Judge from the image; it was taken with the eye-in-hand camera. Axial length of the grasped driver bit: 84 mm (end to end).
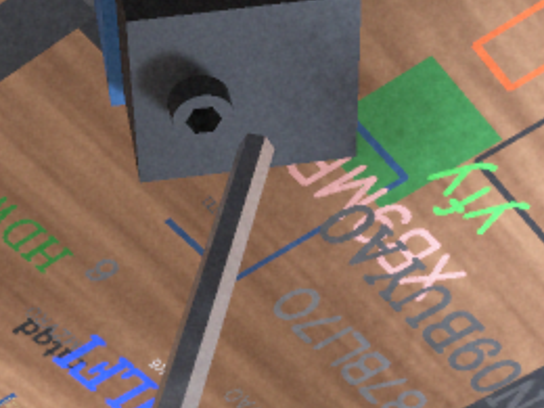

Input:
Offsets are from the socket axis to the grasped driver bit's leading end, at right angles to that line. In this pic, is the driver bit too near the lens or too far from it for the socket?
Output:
Too near

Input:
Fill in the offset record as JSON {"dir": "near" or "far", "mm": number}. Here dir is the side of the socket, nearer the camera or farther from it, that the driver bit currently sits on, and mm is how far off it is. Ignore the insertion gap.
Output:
{"dir": "near", "mm": 3.9}

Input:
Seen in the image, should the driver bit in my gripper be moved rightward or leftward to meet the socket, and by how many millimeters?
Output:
Leftward, 6.9 mm

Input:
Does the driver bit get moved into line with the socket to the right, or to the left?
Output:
left

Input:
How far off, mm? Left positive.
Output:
-6.9 mm

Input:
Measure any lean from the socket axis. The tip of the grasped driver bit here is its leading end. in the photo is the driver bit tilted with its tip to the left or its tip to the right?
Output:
right

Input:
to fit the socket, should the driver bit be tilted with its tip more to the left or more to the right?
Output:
left
